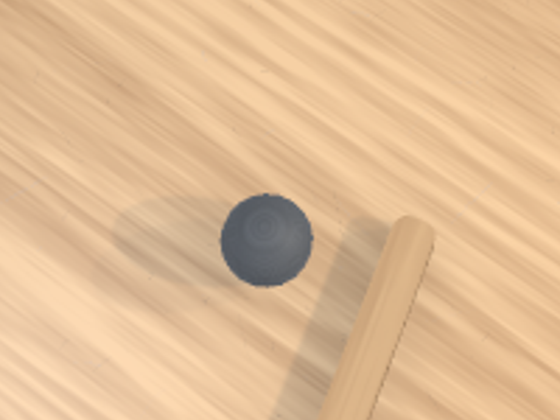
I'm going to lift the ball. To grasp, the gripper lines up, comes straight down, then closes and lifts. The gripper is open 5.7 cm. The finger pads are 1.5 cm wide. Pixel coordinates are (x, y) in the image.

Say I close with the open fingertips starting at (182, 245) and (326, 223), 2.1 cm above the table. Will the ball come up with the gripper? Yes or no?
Yes
